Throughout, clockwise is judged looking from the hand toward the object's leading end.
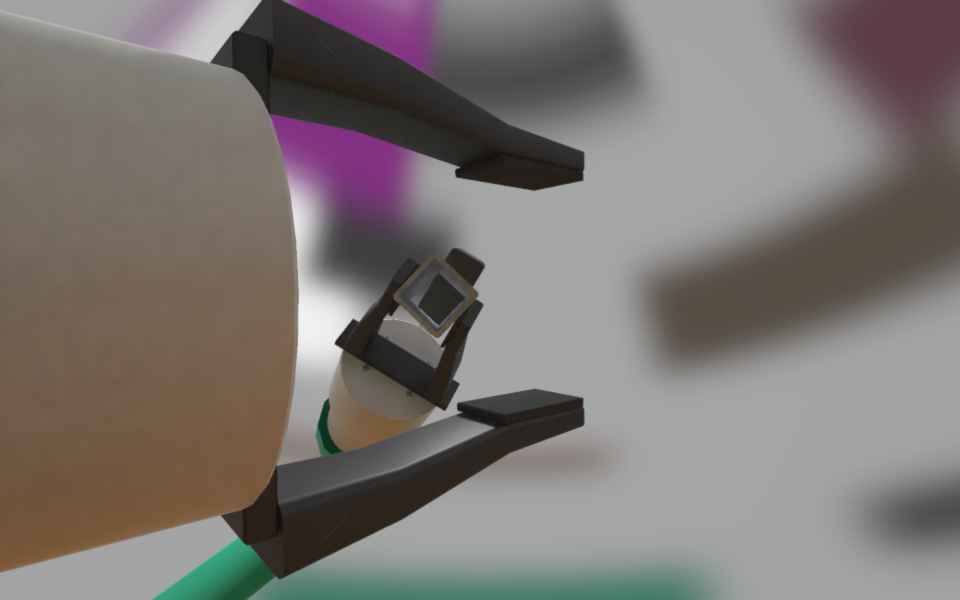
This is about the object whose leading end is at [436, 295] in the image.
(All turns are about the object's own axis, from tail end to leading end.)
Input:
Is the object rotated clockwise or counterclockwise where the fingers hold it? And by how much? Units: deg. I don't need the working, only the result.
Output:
11° counterclockwise
